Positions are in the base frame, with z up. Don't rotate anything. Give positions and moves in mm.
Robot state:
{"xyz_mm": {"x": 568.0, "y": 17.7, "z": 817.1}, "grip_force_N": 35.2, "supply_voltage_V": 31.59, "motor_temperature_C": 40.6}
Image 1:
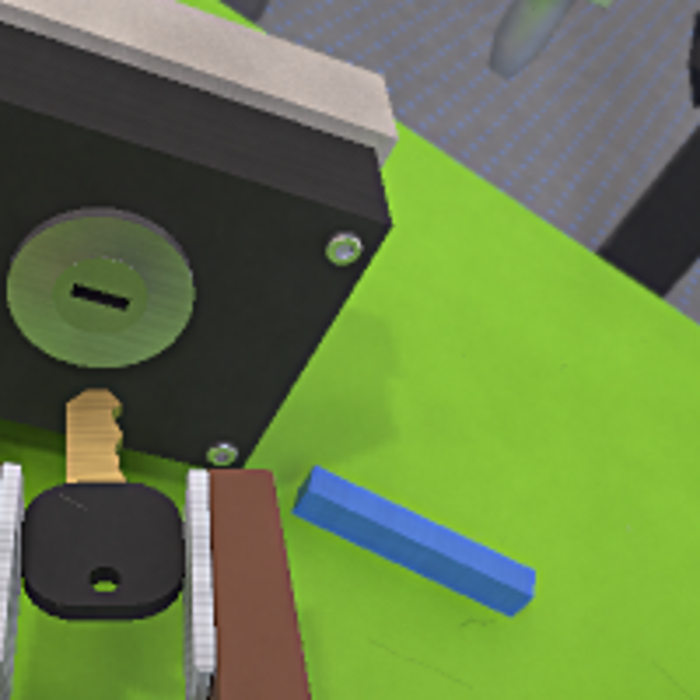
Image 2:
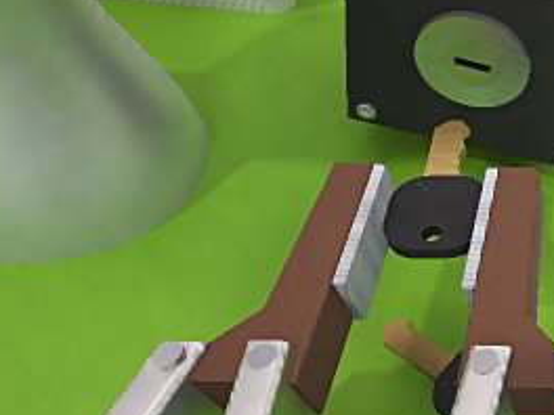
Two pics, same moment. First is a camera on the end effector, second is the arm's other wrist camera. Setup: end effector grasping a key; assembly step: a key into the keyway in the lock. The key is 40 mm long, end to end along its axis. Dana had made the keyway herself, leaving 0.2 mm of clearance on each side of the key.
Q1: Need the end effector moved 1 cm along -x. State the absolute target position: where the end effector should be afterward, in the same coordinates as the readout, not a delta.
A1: {"x": 558.0, "y": 17.7, "z": 817.1}
